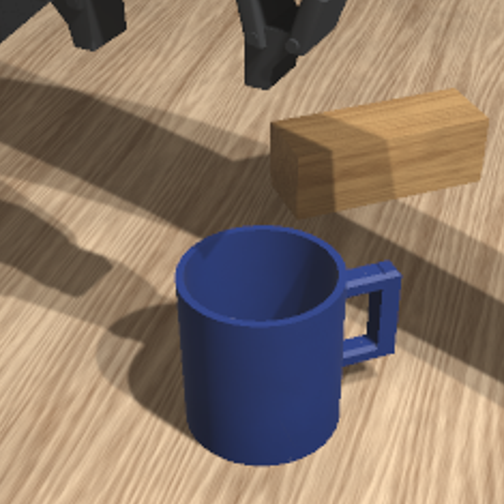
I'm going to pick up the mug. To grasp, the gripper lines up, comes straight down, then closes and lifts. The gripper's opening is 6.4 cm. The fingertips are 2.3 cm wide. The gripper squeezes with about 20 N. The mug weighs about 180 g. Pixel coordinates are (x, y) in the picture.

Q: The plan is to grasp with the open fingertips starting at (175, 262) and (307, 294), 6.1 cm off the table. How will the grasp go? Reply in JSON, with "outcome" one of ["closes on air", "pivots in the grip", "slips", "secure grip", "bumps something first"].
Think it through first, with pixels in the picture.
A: Way in: a finger hits the mug at (334, 251).
Answer: {"outcome": "bumps something first"}
